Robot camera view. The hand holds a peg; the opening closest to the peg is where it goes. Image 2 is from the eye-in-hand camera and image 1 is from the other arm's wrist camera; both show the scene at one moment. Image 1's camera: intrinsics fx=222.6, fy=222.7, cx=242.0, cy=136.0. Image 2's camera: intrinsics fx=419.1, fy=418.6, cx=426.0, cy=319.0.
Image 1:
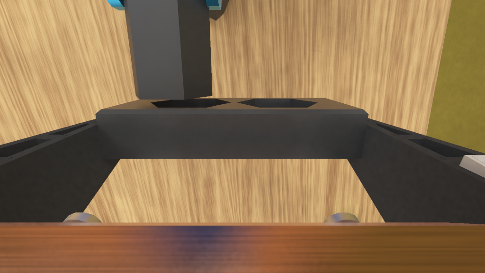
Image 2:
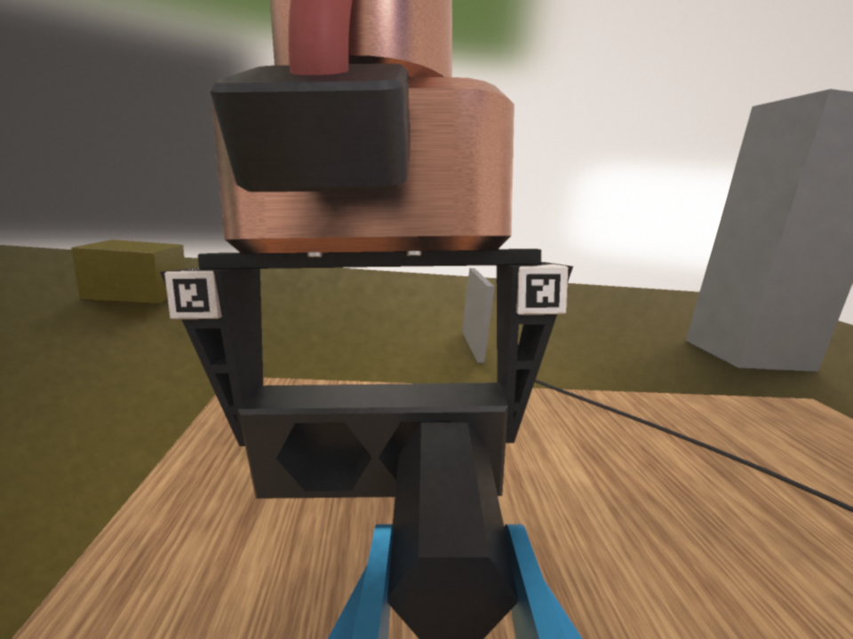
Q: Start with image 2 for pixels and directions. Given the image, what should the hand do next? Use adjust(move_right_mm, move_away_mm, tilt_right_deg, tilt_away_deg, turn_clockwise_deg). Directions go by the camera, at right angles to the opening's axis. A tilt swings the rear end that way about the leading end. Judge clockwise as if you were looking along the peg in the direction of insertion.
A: adjust(-6.8, 3.1, 0, 0, -1)
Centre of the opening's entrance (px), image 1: (191, 102)
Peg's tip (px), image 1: (174, 95)
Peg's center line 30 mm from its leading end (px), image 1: (167, 22)
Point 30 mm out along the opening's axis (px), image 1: (186, 32)
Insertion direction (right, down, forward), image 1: [0.00, 0.96, 0.27]
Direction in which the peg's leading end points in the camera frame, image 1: [0.00, 0.96, 0.27]
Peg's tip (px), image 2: (443, 455)
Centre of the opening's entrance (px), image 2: (426, 457)
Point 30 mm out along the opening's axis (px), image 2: (426, 517)
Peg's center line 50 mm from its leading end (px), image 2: (451, 575)
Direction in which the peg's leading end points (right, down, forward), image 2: [0.00, -0.35, 0.94]
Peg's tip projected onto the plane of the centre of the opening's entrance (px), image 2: (443, 449)
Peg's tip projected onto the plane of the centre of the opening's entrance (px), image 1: (174, 103)

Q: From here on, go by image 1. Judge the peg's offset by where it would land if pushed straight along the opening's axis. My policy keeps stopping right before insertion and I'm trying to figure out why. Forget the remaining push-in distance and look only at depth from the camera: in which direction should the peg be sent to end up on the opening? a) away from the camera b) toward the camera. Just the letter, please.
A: a

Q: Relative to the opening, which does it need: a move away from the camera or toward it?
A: away

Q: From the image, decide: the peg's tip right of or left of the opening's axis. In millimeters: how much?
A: Left, 7.4 mm

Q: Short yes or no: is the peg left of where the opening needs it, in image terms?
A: Yes

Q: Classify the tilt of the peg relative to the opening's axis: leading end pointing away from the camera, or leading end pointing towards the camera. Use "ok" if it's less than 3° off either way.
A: ok
